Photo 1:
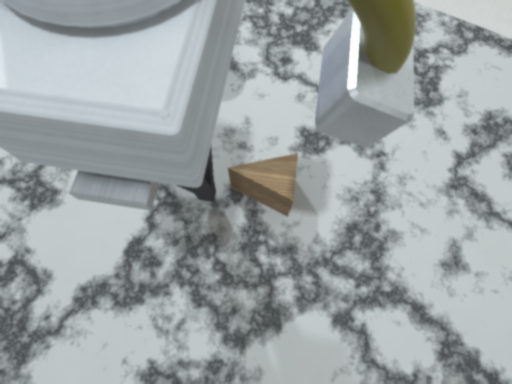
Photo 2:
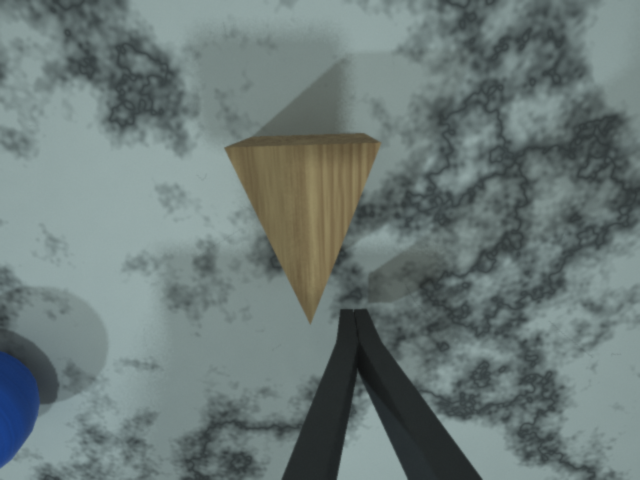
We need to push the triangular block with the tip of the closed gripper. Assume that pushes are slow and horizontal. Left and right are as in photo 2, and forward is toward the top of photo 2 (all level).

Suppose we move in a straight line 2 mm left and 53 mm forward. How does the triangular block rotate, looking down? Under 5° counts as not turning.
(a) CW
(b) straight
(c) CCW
c

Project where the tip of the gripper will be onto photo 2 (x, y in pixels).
(351, 161)

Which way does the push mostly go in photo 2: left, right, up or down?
up

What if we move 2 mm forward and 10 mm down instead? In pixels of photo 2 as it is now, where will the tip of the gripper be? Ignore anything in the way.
(352, 303)

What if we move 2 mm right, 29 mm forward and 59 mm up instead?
(400, 362)
